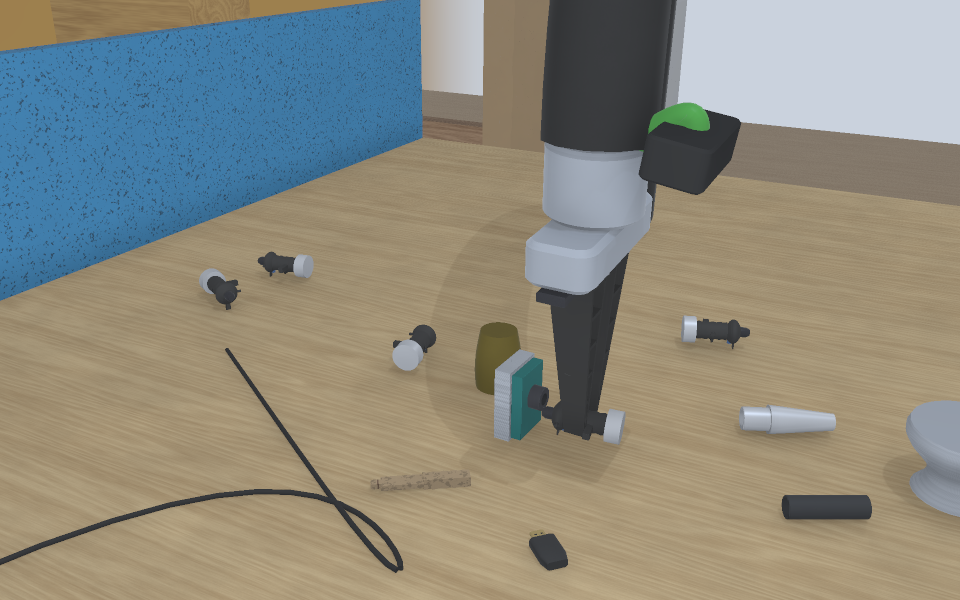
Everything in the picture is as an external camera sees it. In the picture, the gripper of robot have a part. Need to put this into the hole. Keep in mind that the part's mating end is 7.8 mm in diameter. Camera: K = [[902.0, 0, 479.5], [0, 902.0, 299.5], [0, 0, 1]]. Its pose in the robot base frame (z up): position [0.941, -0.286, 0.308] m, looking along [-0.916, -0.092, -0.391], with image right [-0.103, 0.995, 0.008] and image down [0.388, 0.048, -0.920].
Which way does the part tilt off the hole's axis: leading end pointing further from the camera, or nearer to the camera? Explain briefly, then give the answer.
If it were straight, the part would be seen about 69° from end-on
It's seen about 80° from end-on
Its tail end leans 80 - 69 = 11° further from the camera, so its leading end points nearer to the camera
Answer: nearer
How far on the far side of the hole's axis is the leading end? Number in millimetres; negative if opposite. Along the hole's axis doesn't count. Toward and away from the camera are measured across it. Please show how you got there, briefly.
Leading end at [542, 411], hole at [544, 399]
Gap along the axis ≈ 2.8 mm
Pushed straight in, it lands at [538, 410]
Its miss has a component of 2.8 px nearer to the camera
Scale that way ≈ 0.58 px/mm
Offset = 2.8 / 0.58 = 4.8 mm
Answer: -4.8
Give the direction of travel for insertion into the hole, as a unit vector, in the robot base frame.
[-0.40, -0.92, 0.00]
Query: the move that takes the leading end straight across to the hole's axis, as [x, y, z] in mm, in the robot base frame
[-7.4, 3.2, 3.9]
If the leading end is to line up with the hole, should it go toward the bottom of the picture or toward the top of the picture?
up
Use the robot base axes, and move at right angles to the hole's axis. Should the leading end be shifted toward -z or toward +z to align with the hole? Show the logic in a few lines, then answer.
Move toward the bottom of the picture ≈ -7.6 mm, along [0.49, -0.21, -0.85]
Move further from the camera ≈ 4.8 mm, along [-0.78, 0.34, -0.53]
z: -7.6 × -0.85 + 4.8 × -0.53 = 3.9 mm
Answer: +z
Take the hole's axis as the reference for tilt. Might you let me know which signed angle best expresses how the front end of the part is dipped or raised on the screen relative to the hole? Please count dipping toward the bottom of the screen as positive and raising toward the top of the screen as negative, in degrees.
+4°
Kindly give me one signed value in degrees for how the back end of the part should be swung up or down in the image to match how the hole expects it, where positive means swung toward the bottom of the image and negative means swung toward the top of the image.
+4°
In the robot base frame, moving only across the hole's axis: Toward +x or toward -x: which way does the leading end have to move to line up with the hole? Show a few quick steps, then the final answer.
Move toward the bottom of the picture ≈ -7.6 mm, along [0.49, -0.21, -0.85]
Move further from the camera ≈ 4.8 mm, along [-0.78, 0.34, -0.53]
x: -7.6 × 0.49 + 4.8 × -0.78 = -7.5 mm
Answer: -x
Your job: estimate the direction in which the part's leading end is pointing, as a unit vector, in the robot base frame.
[-0.21, -0.98, 0.05]
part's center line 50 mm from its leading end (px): [621, 428]
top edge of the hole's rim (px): [545, 393]
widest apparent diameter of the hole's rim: 13 px
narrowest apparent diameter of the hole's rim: 5 px
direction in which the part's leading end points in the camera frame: [-0.95, -0.17, 0.27]
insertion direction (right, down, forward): [-0.87, -0.20, 0.45]
